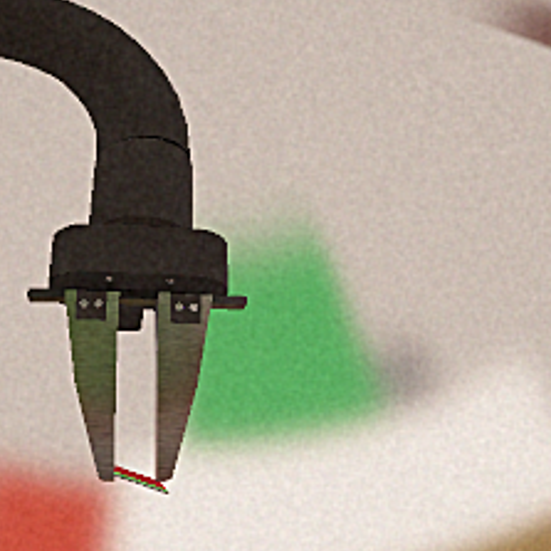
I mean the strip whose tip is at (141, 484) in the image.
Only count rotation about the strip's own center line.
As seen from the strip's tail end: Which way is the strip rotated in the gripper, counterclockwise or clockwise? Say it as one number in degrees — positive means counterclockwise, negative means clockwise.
19

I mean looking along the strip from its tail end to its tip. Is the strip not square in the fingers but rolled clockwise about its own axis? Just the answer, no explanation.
no

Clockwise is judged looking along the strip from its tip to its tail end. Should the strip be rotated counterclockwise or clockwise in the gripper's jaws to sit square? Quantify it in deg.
counterclockwise, 19°
